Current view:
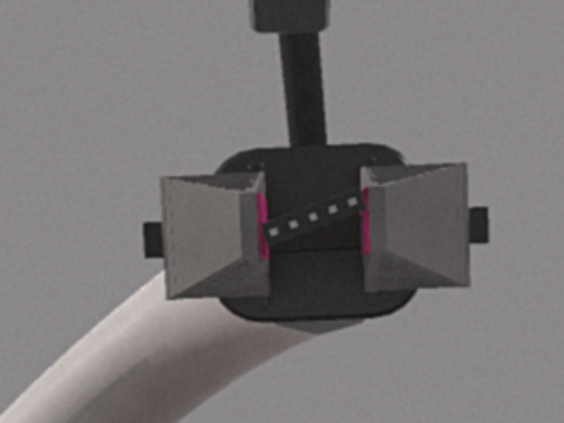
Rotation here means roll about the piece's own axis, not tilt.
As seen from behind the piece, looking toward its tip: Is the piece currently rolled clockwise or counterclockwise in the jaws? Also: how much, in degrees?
clockwise, 18.2°
